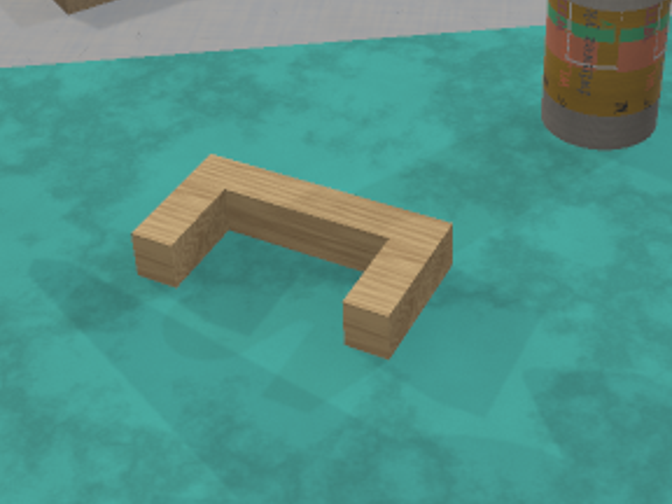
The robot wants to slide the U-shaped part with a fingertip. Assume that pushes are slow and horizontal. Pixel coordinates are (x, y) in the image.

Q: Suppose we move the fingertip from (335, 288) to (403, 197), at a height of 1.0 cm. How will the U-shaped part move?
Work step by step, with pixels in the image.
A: In the image, it goes mostly up.
The center of mass is at (302, 238).
The push's line passes right of the center of mass.
Pushing up, right of the center of mass, turns it counterclockwise.
Answer: It slides, and turns counterclockwise by about 30° (seen from above).
